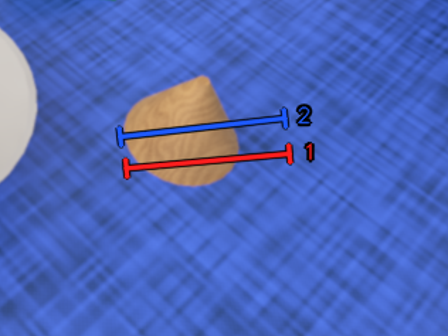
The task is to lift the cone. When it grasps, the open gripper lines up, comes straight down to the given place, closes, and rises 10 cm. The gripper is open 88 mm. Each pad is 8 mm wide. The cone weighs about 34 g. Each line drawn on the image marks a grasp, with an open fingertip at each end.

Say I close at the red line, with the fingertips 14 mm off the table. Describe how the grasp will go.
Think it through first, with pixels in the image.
Open fingertips: (126, 168) and (289, 153)
Way in: clear.
The fingers overlap it by 3 mm from their tips.
They only catch its edge, so the first finger pushes it aside.
Answer: A finger catches its edge, and pushes it aside.
